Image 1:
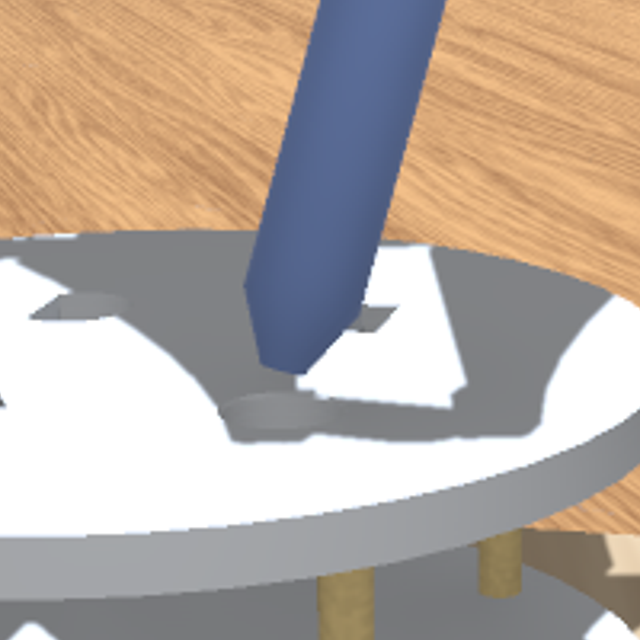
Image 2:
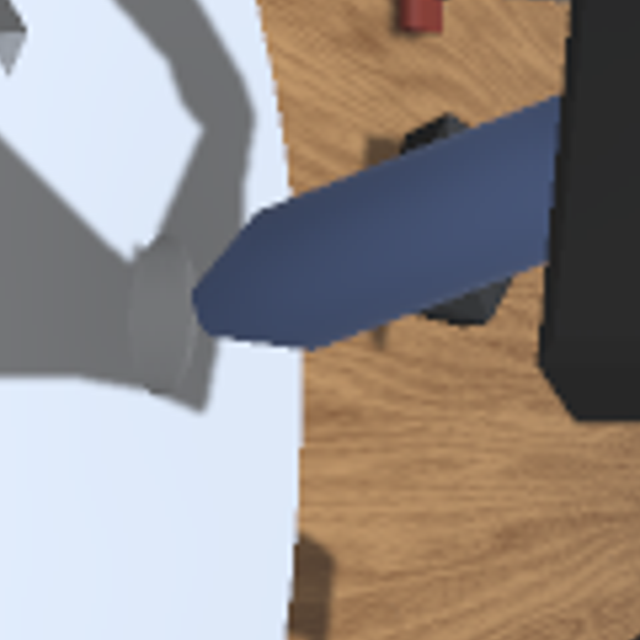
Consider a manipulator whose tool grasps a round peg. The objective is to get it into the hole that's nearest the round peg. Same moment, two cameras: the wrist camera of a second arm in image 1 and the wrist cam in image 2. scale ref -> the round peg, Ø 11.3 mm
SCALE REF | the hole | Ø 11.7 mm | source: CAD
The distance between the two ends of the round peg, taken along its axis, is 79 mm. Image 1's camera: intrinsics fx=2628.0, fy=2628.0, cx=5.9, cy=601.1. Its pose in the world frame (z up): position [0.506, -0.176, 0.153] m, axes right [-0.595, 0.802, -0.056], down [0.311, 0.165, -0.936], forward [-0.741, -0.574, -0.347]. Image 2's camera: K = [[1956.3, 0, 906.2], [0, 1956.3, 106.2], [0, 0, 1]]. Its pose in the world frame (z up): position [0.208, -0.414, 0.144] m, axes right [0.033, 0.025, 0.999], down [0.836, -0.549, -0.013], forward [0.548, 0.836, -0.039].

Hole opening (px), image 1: (282, 409)
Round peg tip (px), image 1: (282, 370)
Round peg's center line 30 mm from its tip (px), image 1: (367, 57)
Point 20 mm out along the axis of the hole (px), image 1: (278, 201)
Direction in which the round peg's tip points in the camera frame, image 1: [-0.25, 0.95, 0.17]
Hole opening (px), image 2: (164, 315)
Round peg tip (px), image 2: (208, 310)
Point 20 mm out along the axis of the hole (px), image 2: (426, 312)
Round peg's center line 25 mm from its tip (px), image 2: (511, 194)
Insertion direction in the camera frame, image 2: [-1.00, 0.01, 0.04]
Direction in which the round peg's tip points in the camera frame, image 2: [-0.93, 0.35, 0.10]
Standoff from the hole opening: 4 mm
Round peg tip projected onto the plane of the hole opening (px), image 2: (160, 311)
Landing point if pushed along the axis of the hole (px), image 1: (283, 407)
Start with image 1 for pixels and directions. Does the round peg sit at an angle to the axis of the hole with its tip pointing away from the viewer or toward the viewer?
Toward
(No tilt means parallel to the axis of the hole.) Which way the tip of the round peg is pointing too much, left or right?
It points too much to the left.
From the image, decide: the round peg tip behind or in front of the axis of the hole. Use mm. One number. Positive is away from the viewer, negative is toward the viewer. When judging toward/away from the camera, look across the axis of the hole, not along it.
+1
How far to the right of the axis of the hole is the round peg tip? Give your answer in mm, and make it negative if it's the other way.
0
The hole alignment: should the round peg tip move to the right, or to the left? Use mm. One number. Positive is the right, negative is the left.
0
